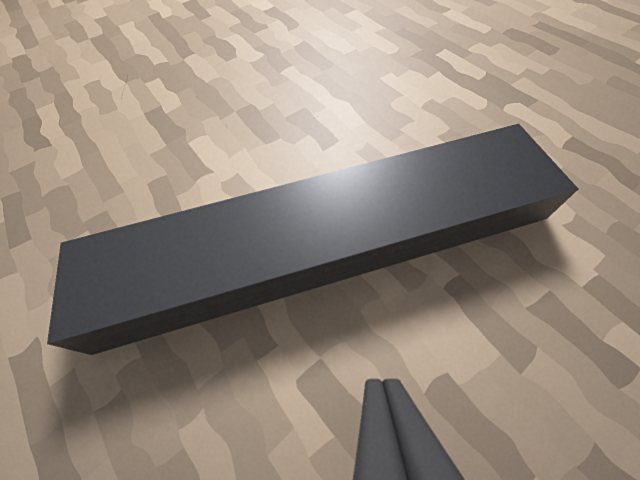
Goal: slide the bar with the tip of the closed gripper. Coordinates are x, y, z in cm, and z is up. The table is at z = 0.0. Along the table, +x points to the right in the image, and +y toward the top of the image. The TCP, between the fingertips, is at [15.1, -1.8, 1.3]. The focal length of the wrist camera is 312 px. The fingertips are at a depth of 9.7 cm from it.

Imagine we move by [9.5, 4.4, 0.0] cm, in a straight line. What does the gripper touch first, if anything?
Nothing

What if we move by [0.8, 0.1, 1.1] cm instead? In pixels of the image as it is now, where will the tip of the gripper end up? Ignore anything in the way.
[416, 383]

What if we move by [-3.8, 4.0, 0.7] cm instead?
[266, 264]

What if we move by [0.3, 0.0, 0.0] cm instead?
[391, 390]
